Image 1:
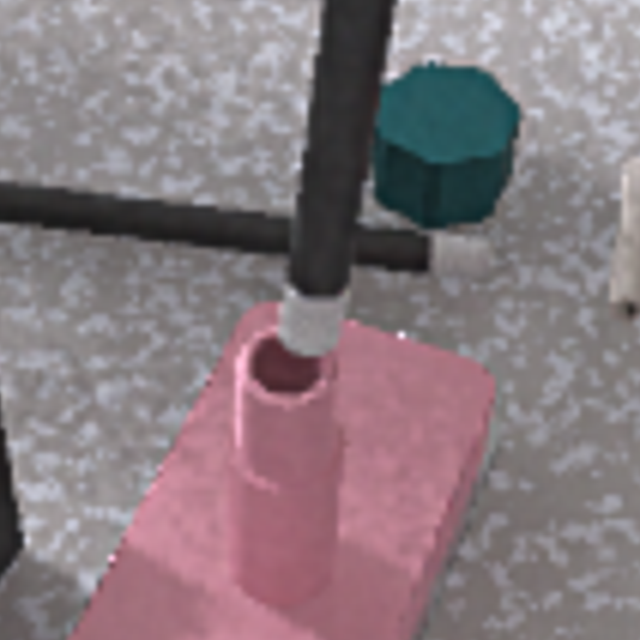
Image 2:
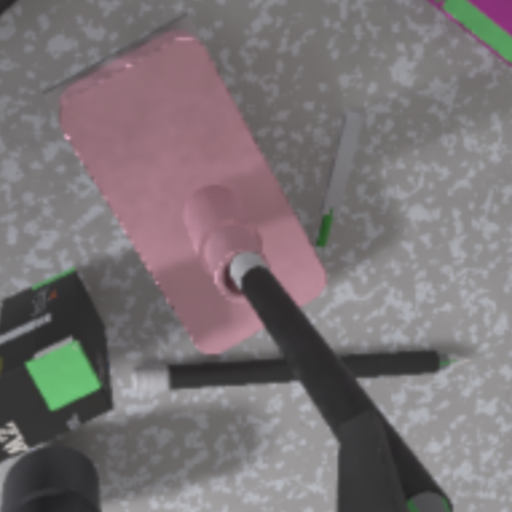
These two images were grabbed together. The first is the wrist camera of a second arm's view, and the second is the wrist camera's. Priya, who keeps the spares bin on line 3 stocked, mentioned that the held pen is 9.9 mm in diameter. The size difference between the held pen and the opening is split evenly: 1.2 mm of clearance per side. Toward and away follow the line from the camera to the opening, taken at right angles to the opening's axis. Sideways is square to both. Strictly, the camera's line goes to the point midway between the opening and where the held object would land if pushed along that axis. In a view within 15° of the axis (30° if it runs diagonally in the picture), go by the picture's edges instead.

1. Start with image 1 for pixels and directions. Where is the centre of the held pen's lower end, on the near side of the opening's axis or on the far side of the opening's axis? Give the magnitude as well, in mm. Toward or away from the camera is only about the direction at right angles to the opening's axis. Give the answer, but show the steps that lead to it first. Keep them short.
Image 1: leading end at [308, 337], opening at [288, 363]
Image 2: leading end at [246, 267], opening at [243, 276]
Let g be the gap along the axis, d the offset away from image 1's camera, and s the offset to the right in image 1
s ≈ 3.2 mm
In image 1 it looks 4.4 mm out along the axis: 0.63 g + 0.78 d - 0.01 s = 4.4
In image 2 it looks -2.1 mm out along the axis: 0.43 g - 0.83 d - 0.35 s = -2.1
Solving: g = 3.4 mm, d = 2.9 mm
So: Far side, 2.9 mm

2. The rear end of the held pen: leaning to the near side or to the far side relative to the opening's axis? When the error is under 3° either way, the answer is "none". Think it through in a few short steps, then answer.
Leading end at [308, 337]
50 mm back along its center line: [344, 101]
If it were straight, that would be at [319, 107]
The difference has a component of 7.6 px to the far side
At about 4.92 px/mm, that's 7.6 / 4.92 = 1.5 mm
Its rear end leans asin(1.5 / 50) = 2° that way, so its leading end points to the near side
So: none

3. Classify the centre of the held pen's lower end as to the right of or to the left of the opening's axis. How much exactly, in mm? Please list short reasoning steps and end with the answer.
Leading end at [308, 337], opening at [288, 363]
Gap along the axis ≈ 3.4 mm
Pushed straight in, it lands at [308, 350]
Its miss has a component of 19.4 px right
Scale that way ≈ 6.13 px/mm
Offset = 19.4 / 6.13 = 3.2 mm
So: Right, 3.2 mm

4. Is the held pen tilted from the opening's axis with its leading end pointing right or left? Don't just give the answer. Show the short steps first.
Leading end at [308, 337]
50 mm back along its center line: [344, 101]
If it were straight, that would be at [319, 107]
The difference has a component of 24.8 px right
At about 7.15 px/mm, that's 24.8 / 7.15 = 3.5 mm
Its rear end leans asin(3.5 / 50) = 4° that way, so its leading end points left
So: Left

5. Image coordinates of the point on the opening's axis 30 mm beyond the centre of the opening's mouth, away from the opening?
[292, 236]

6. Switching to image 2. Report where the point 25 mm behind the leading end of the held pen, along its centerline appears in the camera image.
[266, 296]

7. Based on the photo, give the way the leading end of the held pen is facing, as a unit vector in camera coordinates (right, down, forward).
[-0.23, -0.18, 0.96]

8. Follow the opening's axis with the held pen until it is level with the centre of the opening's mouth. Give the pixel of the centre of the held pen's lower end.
[244, 262]

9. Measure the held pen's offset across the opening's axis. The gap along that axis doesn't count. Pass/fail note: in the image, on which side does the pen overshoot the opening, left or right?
Right

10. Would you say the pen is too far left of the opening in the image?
No
